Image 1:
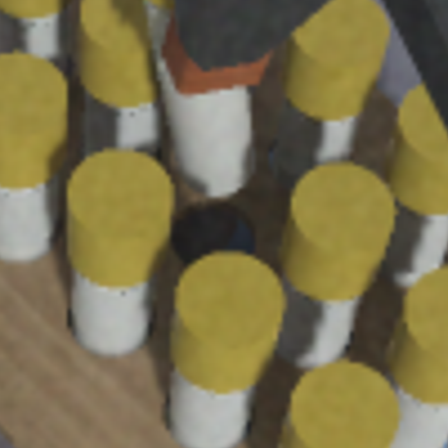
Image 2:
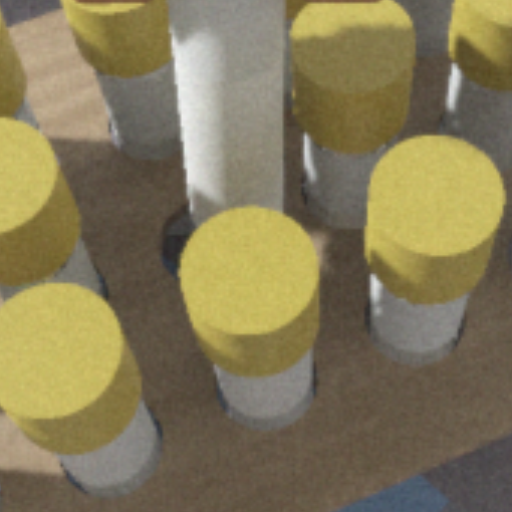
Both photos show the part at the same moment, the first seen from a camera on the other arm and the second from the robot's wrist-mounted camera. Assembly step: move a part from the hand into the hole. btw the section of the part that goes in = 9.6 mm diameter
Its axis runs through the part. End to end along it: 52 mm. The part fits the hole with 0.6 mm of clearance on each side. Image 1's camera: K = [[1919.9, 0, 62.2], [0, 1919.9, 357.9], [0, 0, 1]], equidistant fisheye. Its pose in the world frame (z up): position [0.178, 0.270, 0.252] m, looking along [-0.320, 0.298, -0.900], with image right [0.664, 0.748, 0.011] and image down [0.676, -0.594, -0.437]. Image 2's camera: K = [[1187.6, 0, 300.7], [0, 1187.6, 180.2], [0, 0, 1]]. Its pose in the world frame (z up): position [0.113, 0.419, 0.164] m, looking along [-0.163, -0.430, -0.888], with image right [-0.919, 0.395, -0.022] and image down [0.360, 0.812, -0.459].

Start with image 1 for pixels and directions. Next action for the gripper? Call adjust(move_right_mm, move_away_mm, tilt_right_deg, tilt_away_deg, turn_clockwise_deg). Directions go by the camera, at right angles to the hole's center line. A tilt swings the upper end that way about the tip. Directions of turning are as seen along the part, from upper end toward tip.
adjust(0.9, -4.2, 9, 3, 0)
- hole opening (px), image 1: [213, 236]
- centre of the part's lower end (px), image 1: [216, 165]
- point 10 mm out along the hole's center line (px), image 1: [220, 195]
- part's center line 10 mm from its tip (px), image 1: [209, 122]
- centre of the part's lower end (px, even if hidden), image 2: [237, 212]
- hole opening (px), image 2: [206, 242]
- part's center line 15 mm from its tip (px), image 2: [232, 119]
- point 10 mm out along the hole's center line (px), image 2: [197, 202]
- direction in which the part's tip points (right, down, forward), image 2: [-0.01, 0.59, 0.80]
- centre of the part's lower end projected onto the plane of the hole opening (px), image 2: [243, 251]
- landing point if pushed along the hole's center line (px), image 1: [210, 207]
